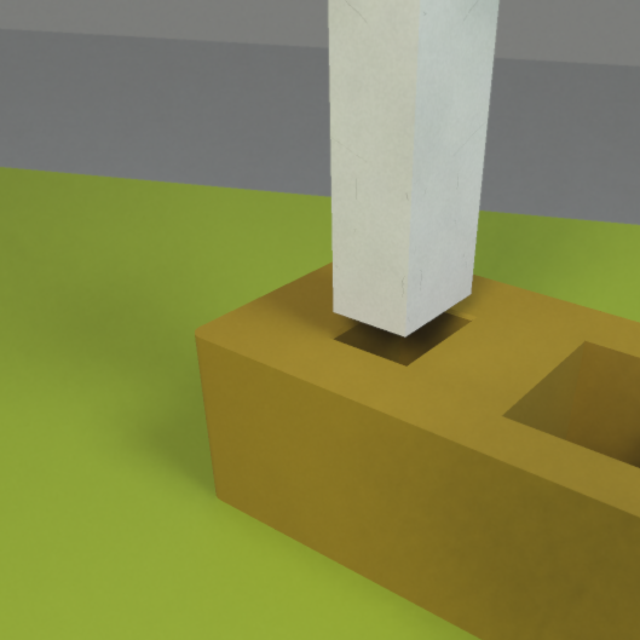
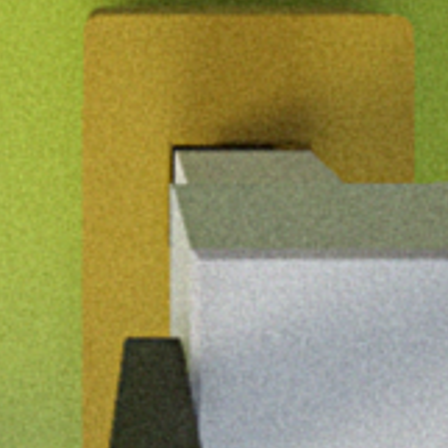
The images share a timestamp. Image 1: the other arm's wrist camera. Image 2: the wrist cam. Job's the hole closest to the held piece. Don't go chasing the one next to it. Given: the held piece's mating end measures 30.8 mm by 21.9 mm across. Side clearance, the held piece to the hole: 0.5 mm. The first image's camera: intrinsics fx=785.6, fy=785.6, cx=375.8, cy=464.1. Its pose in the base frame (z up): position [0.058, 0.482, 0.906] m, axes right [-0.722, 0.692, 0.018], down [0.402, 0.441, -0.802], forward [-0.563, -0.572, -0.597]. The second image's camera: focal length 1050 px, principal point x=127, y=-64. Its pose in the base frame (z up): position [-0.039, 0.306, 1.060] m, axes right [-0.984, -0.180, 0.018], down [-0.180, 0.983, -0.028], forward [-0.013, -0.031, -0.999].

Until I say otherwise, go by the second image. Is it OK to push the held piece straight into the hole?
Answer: Yes. It's lined up and straight, so guide it straight in.
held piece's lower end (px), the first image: x=403, y=302
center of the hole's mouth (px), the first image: x=403, y=326
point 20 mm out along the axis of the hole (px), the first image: x=406, y=253
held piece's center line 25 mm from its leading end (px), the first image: x=407, y=206
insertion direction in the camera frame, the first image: [-0.02, 0.80, 0.60]
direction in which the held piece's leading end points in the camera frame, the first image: [-0.02, 0.80, 0.60]
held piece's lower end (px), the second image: x=243, y=199
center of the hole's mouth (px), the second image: x=240, y=193
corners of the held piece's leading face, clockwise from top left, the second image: x=175, y=151, x=310, y=151, x=310, y=247, x=175, y=247
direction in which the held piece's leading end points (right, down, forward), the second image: [-0.02, 0.03, 1.00]
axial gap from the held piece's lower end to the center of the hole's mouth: 6.8 mm
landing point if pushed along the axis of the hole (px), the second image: x=239, y=193
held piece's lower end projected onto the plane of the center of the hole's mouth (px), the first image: x=402, y=326
